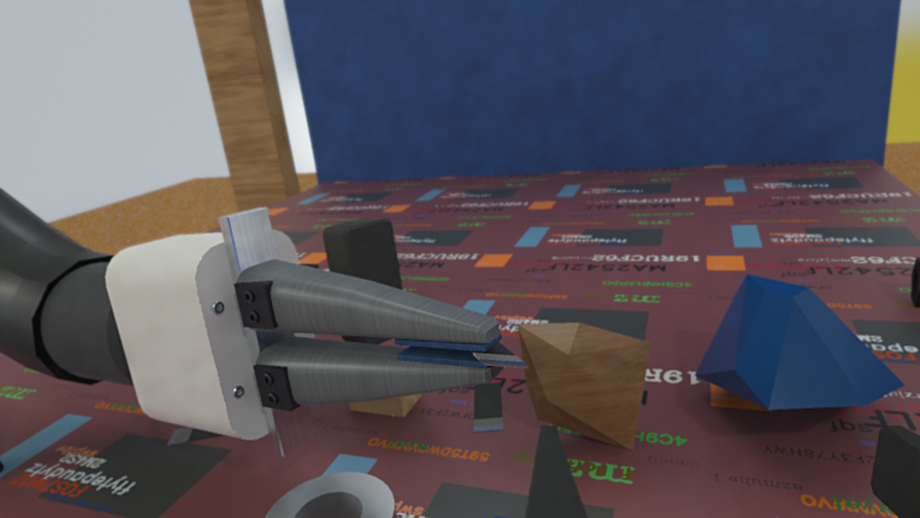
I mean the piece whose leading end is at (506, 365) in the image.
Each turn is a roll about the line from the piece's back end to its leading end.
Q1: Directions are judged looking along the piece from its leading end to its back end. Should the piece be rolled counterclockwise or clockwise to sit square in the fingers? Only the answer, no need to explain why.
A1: Counterclockwise
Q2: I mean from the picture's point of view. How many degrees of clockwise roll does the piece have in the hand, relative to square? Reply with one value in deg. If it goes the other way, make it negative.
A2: 18.6
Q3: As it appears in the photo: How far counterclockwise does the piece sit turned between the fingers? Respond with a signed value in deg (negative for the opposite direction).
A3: -18.6
